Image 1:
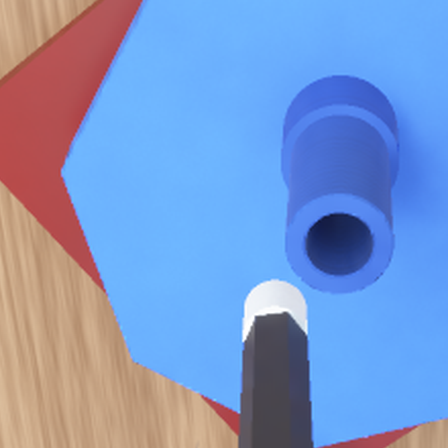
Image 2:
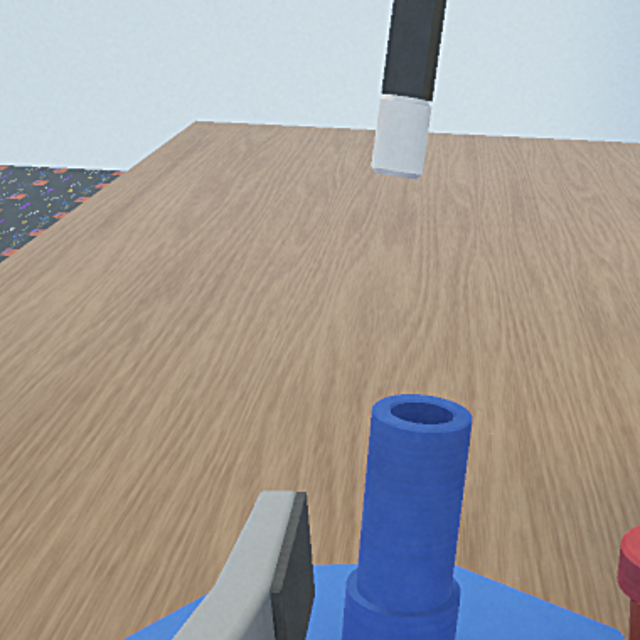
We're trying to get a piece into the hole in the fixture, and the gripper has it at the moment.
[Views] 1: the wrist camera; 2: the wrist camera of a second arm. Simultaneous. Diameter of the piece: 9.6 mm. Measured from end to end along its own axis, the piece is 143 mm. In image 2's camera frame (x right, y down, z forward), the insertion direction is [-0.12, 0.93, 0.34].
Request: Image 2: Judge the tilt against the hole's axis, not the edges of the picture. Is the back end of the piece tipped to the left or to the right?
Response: right

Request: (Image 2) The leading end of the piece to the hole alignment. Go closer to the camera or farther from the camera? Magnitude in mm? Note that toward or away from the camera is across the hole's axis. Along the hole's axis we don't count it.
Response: Closer, 10 mm

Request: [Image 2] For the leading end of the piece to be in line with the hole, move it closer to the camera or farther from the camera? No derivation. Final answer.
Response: Closer

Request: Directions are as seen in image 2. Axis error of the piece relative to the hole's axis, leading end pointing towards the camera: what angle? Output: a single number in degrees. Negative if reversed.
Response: 8

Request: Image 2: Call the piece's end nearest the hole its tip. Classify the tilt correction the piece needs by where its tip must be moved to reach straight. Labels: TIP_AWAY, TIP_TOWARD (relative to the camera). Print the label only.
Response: TIP_AWAY

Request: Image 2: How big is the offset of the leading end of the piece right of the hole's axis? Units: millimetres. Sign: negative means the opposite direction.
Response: -9

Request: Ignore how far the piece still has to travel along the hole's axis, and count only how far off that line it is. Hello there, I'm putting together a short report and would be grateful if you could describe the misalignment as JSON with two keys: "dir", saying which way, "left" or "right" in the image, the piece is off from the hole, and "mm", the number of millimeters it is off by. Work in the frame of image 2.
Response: {"dir": "left", "mm": 9}
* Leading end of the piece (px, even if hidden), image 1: (275, 308)
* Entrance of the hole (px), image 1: (339, 245)
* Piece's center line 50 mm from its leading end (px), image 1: (275, 437)
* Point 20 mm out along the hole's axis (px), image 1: (338, 296)
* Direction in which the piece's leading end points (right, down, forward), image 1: [0.00, -0.47, 0.89]
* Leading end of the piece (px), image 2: (396, 175)
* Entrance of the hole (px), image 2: (422, 411)
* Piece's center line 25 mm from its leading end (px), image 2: (415, 37)
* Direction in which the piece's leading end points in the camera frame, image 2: [-0.15, 0.96, 0.21]
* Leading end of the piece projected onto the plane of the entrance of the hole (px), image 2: (376, 389)
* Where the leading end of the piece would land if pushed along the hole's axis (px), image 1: (283, 197)

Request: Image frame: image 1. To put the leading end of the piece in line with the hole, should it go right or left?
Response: Right
